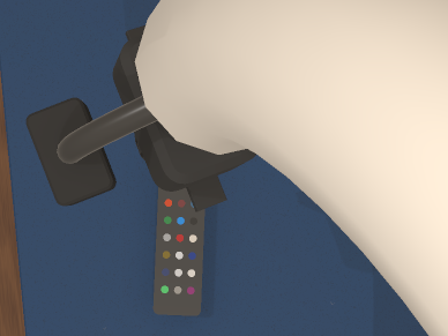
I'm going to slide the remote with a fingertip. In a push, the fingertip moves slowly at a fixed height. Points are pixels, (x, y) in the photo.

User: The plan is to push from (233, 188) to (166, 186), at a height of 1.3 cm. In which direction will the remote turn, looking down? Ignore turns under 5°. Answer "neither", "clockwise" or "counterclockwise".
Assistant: counterclockwise

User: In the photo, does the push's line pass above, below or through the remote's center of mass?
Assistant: Above it

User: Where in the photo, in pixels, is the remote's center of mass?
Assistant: (180, 224)
